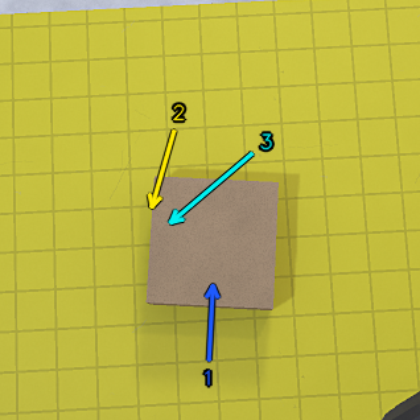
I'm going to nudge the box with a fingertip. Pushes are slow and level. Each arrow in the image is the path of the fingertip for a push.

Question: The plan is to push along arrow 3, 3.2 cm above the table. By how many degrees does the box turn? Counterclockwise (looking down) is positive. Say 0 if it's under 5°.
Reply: 32
